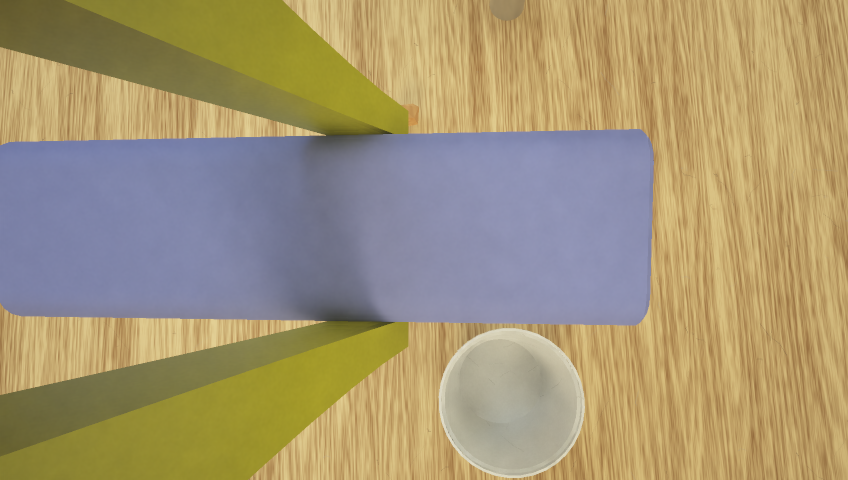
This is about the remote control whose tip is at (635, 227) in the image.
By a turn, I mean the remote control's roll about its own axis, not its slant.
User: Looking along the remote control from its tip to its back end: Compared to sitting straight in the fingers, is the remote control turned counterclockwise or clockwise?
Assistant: Counterclockwise
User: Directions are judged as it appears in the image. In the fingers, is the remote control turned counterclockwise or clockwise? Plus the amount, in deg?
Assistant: 4° clockwise
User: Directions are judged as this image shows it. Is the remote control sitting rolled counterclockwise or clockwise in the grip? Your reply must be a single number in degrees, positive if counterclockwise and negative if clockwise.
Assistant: -4
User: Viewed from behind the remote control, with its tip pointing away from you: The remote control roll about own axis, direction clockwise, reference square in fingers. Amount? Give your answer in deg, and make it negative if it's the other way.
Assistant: 4
